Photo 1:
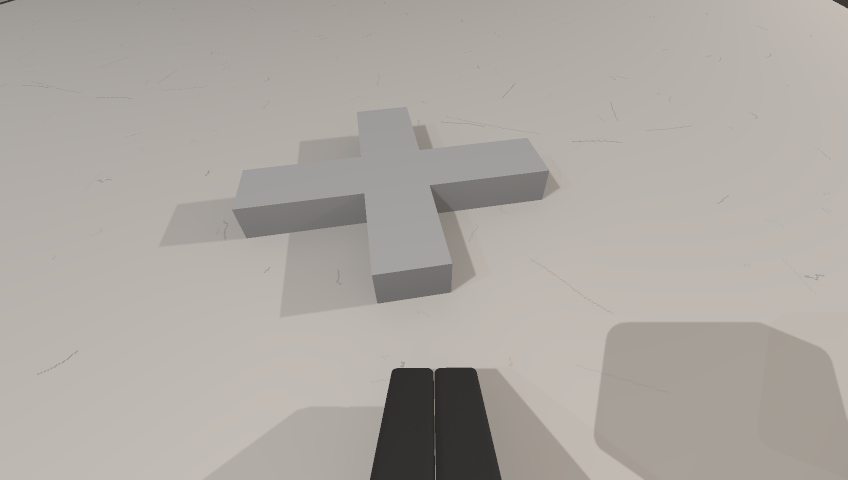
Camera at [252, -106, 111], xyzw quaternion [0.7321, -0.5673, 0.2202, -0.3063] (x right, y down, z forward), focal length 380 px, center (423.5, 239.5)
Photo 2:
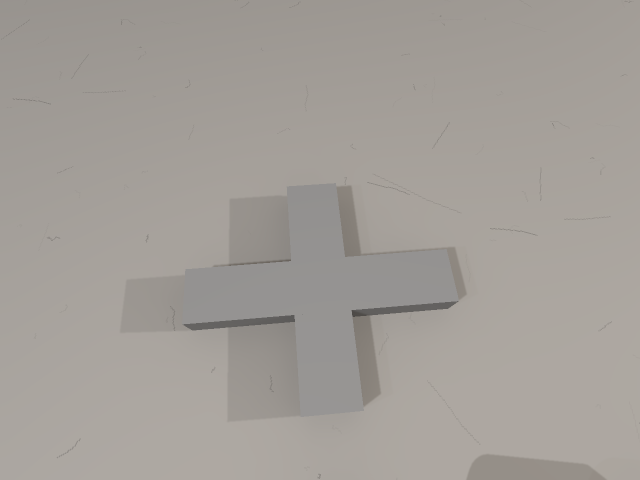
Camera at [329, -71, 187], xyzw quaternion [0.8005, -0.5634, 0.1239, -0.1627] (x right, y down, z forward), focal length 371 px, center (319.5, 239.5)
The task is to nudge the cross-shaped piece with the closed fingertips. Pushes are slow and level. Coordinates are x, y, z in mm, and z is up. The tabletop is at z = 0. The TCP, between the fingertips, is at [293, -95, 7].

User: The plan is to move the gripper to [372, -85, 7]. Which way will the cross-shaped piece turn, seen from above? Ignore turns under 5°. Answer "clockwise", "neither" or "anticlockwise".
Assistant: anticlockwise
